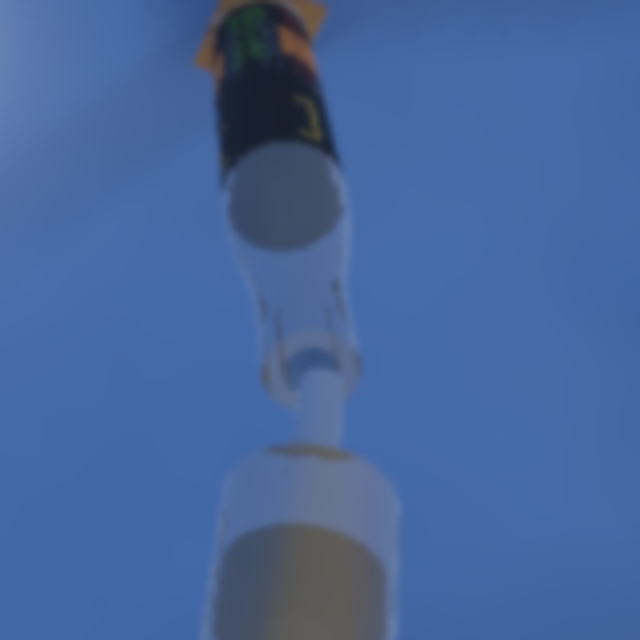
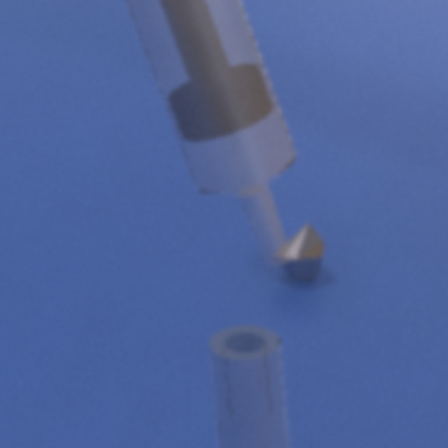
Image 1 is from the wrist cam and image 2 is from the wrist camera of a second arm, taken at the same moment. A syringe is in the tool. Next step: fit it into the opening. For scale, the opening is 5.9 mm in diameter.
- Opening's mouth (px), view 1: (311, 372)
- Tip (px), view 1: (321, 381)
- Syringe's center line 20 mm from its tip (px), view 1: (305, 557)
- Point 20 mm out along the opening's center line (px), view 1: (331, 497)
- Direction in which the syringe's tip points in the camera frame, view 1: [0.17, -0.65, 0.74]
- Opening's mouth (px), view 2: (244, 342)
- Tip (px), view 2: (278, 260)
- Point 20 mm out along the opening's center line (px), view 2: (232, 212)
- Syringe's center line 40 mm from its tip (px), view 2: (183, 1)
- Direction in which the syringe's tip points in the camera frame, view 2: [0.36, 0.93, 0.11]
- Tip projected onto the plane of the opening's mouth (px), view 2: (284, 331)
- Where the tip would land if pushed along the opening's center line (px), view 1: (311, 318)

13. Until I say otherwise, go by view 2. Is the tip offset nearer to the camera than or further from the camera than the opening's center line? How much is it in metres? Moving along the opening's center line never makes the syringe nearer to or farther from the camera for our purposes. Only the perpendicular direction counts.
Further, 0.0027 m

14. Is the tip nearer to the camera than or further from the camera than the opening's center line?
Further

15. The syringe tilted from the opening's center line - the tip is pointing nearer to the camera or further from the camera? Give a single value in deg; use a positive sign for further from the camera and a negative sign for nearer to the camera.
-3.2

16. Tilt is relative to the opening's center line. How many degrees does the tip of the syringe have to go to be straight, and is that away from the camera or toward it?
3.2°, away from the camera

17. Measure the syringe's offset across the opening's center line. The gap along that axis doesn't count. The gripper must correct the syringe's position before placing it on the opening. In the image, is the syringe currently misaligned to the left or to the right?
To the right

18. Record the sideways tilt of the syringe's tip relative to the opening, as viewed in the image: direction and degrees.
Right, 14.8°

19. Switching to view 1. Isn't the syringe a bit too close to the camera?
Yes
